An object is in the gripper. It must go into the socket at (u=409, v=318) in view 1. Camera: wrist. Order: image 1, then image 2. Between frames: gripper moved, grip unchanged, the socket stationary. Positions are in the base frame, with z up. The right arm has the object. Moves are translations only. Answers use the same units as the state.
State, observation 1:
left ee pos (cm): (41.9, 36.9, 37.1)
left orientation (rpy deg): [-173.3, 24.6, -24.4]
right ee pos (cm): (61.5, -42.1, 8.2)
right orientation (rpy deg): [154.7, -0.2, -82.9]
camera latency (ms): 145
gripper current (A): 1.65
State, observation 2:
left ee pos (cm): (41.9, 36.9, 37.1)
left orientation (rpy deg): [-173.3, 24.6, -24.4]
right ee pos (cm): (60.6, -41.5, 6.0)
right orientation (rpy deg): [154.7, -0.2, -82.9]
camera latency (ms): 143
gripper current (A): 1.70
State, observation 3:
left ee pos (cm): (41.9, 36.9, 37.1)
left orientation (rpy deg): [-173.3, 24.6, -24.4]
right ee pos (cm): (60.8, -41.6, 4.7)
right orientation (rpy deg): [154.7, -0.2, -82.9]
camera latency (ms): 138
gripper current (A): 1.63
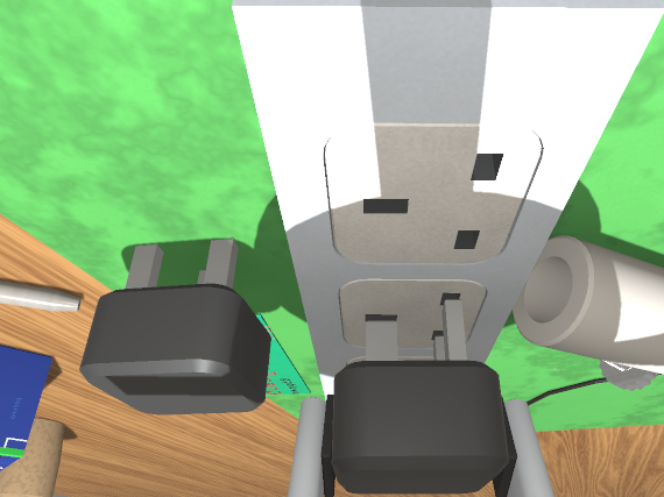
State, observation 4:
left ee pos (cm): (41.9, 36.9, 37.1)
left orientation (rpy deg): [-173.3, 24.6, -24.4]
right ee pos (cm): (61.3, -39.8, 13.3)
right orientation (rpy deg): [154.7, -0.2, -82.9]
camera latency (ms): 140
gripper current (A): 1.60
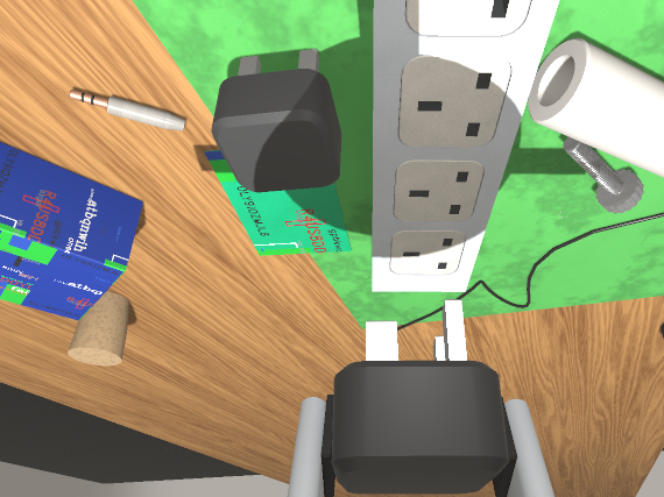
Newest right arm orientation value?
[154.7, -0.2, -82.9]
